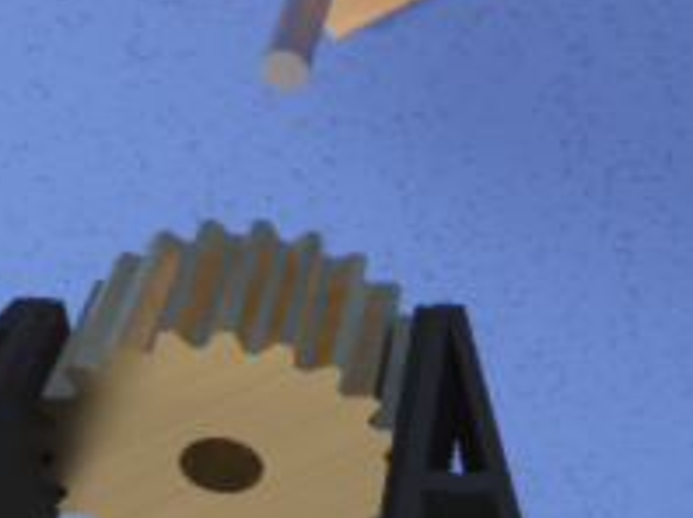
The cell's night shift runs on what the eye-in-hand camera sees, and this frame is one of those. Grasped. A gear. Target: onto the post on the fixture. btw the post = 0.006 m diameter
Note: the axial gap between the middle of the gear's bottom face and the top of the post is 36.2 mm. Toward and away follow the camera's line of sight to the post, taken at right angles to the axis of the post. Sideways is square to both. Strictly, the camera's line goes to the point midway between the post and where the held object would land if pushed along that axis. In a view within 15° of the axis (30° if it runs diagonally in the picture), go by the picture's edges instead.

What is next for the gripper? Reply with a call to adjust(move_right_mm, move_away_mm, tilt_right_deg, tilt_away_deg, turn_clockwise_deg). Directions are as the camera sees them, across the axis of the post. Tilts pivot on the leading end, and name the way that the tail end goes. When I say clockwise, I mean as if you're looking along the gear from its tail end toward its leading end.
adjust(-6.1, -4.3, 1, 3, 0)
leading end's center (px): (256, 347)
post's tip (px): (283, 70)
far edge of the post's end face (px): (278, 88)
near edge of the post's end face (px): (289, 52)
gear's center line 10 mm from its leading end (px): (231, 430)
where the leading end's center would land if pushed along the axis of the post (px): (324, 109)
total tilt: 3 deg
